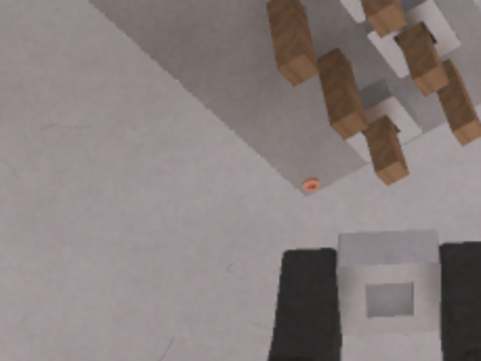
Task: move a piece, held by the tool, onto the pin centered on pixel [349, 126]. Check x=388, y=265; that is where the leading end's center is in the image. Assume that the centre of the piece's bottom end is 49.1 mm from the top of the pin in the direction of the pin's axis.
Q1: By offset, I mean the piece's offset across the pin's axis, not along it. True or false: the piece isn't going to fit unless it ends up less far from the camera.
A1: False
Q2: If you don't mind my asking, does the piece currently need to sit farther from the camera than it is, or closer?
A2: farther
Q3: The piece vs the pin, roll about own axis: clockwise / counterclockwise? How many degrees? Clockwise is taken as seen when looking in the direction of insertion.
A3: 27.9° clockwise
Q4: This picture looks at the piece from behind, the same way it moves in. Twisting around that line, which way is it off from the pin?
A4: Clockwise.
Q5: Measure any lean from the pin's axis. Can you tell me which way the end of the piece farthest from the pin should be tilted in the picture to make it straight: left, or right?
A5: Right
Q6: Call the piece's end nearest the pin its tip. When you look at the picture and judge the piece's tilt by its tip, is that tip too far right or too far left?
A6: The tip is too far right.
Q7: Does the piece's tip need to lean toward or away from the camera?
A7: It needs to lean toward the camera.
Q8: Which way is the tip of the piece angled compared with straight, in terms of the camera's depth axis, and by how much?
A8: Away from the camera, 10.5°
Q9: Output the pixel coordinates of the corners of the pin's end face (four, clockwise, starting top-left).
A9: x=330, y=125, x=354, y=112, x=368, y=127, x=344, y=140
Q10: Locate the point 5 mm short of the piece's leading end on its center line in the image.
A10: x=389, y=284
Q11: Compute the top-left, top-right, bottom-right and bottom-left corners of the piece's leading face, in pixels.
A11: x=337, y=232, x=437, y=227, x=436, y=296, x=342, y=300
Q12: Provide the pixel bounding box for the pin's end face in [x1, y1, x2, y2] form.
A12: [330, 112, 368, 140]
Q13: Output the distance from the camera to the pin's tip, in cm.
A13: 20.0 cm
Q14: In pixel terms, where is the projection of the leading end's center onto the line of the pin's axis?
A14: x=390, y=292
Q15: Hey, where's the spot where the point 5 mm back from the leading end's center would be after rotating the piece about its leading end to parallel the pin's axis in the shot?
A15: x=394, y=286
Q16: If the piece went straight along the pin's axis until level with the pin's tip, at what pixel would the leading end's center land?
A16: x=346, y=99
